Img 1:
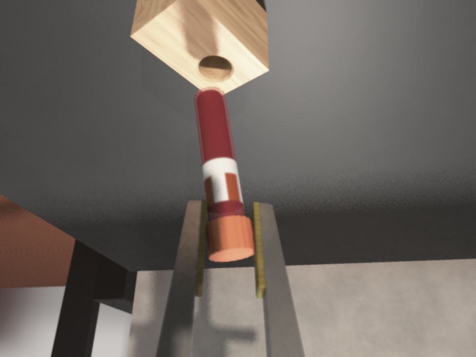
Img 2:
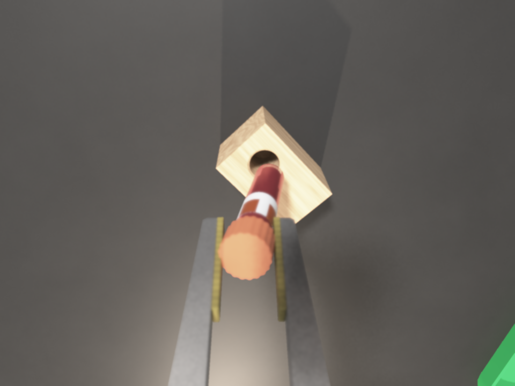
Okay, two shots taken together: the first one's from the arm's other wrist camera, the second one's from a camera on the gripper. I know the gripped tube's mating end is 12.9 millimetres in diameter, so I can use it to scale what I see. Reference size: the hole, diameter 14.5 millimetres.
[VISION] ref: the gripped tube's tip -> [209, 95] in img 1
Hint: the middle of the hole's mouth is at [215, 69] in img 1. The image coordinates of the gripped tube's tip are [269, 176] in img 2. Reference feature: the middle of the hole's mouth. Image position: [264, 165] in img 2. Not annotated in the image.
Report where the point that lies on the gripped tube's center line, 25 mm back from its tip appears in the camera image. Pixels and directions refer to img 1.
[216, 148]
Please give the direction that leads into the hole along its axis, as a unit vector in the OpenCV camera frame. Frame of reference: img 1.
[0.01, -0.89, 0.46]
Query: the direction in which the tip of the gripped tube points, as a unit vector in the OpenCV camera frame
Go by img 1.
[-0.15, -0.89, 0.42]
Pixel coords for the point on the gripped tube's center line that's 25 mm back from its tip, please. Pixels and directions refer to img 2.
[262, 199]
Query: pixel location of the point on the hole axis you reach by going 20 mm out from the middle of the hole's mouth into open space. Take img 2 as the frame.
[266, 181]
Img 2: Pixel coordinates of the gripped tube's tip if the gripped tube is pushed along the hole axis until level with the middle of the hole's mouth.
[268, 165]
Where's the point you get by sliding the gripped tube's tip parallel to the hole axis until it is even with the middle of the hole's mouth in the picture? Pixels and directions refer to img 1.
[210, 69]
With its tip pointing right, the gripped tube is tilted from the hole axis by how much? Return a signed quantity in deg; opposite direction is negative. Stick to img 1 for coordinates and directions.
-9
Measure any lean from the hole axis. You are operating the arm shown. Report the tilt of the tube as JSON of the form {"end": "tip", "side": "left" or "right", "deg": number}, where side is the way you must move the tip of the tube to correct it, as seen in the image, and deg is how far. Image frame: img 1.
{"end": "tip", "side": "right", "deg": 9}
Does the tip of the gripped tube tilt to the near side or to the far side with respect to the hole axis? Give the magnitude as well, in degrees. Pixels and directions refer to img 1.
1 deg to the near side
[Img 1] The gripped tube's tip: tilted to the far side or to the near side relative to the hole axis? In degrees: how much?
1 deg to the near side
